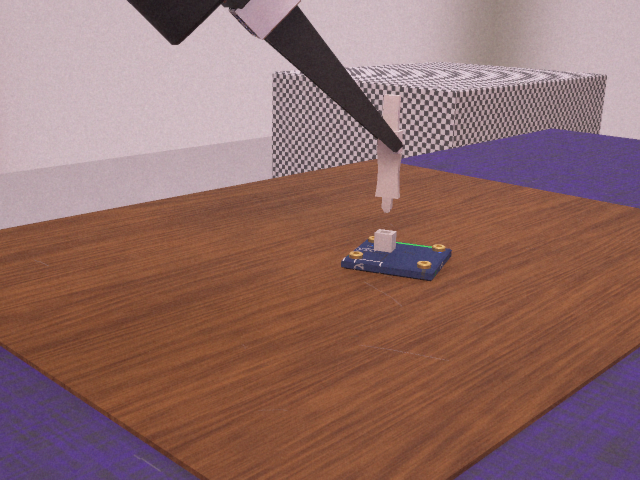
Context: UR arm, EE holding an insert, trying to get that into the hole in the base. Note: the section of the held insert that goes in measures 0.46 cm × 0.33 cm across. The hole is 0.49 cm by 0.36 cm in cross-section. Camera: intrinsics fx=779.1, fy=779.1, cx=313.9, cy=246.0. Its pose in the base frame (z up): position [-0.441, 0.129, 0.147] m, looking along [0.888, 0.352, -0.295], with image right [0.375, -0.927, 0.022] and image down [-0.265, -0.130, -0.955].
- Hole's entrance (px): [385, 232]
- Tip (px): [386, 212]
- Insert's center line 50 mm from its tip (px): [391, 110]
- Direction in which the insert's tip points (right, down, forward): [-0.02, 0.96, 0.29]
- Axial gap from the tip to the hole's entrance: 9 mm
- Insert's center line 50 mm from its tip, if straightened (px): [391, 110]
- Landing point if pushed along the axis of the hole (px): [385, 229]

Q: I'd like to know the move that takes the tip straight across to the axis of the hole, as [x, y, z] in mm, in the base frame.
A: [-4.1, -1.1, 0.0]

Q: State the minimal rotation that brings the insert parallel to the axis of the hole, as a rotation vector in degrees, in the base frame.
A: [0, 0, 0]

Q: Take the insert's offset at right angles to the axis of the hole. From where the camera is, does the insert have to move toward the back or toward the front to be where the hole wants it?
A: front

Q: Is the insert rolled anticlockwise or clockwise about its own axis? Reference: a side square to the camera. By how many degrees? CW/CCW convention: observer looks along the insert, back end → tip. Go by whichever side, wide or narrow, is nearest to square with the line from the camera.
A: Hard to tell from this view: somewhere between 31° clockwise and 19° anticlockwise. I'd look again from closer, or from another side.

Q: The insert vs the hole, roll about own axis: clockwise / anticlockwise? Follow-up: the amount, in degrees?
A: Hard to tell from this view: somewhere between 13° clockwise and 38° anticlockwise. A closer look or another angle would help.

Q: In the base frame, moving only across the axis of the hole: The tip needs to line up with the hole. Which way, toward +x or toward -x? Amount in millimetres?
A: -x, 4 mm

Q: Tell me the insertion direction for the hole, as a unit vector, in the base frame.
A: [0.00, 0.00, -1.00]

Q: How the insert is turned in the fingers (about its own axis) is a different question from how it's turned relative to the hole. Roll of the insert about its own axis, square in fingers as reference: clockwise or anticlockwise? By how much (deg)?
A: Unclear from this view: somewhere between 76° clockwise and 26° clockwise. A closer look or another angle would help.
